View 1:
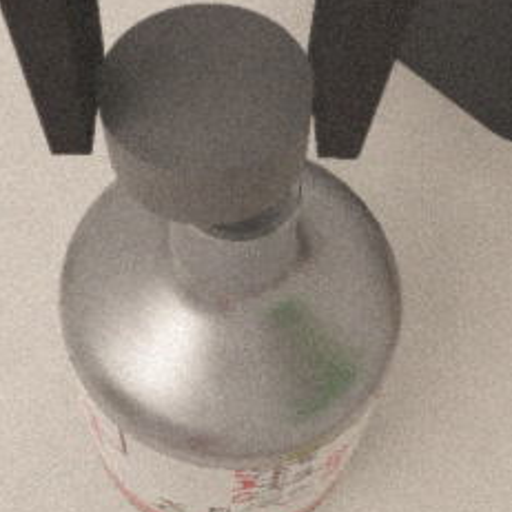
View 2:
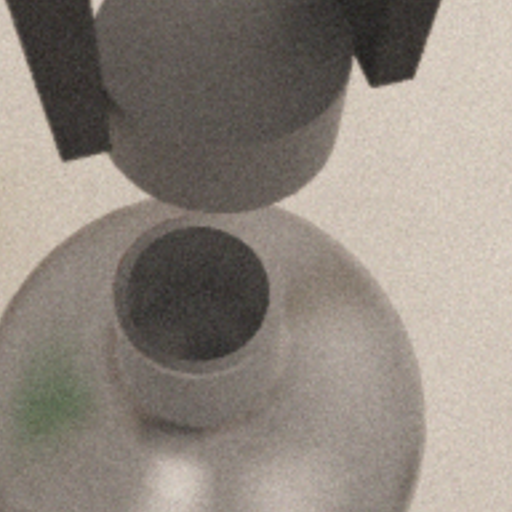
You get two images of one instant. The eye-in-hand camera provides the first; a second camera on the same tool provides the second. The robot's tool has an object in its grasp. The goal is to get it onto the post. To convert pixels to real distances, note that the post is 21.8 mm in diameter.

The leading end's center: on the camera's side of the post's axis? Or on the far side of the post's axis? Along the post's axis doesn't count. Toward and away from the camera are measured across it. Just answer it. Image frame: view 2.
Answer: Far side
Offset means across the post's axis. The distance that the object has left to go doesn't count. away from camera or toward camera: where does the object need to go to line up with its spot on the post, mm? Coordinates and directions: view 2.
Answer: toward camera, 10 mm
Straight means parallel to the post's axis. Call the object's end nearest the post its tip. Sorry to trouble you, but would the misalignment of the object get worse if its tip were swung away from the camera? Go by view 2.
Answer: No
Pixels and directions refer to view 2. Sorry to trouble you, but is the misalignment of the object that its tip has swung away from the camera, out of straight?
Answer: No
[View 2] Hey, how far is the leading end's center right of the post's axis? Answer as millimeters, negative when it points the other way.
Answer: 2
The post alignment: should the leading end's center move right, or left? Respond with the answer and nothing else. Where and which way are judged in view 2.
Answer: Left
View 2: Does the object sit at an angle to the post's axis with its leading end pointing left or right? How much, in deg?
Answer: Left, 1.8°
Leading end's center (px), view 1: (207, 137)
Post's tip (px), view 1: (236, 185)
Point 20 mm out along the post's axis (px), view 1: (241, 110)
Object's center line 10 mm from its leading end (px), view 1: (204, 92)
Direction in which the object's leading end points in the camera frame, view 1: [0.05, 0.64, 0.77]
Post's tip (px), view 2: (198, 290)
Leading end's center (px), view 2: (217, 109)
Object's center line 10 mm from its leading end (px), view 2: (221, 51)
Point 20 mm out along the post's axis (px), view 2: (196, 210)
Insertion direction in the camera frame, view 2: [0.00, 0.66, 0.75]
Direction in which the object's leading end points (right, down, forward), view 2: [-0.03, 0.69, 0.73]
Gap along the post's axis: 25 mm
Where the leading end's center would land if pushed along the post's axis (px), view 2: (216, 220)
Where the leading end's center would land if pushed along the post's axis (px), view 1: (206, 231)
